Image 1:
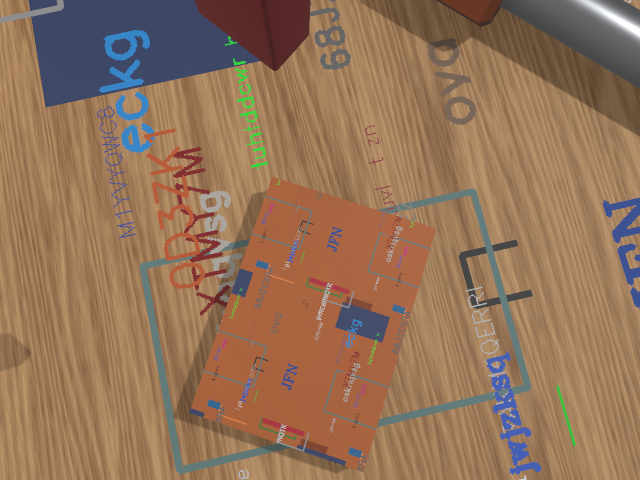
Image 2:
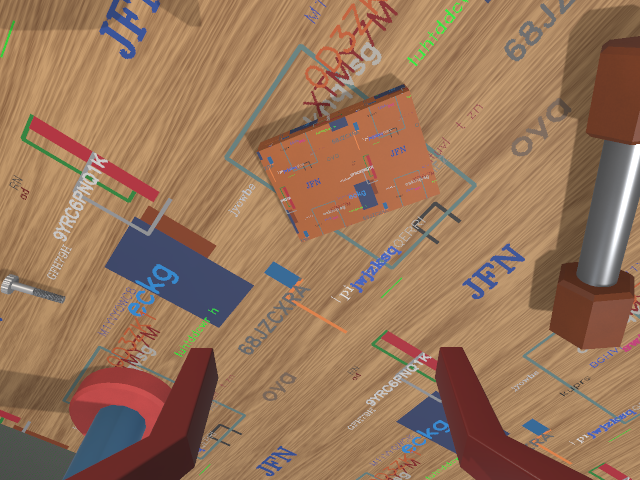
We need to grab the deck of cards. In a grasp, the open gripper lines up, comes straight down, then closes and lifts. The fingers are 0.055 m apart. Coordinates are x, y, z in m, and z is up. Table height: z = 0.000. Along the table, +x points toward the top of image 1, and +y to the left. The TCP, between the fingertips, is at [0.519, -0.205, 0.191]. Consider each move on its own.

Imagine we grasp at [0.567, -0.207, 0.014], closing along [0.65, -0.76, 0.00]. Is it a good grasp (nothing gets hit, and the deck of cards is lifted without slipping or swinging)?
No.

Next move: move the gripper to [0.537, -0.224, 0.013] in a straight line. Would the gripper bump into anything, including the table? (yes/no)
yes

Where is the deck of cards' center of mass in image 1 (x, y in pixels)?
[316, 319]

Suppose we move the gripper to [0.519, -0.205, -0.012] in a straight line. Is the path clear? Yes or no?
No
